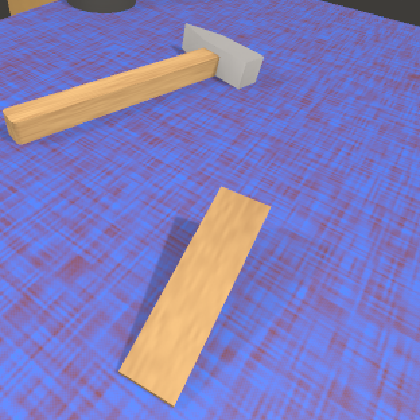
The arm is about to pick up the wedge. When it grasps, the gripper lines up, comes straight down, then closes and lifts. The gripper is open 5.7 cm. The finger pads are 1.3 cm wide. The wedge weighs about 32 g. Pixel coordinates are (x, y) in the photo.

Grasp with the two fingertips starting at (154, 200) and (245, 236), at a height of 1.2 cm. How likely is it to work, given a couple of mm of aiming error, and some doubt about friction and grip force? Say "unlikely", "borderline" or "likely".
unlikely
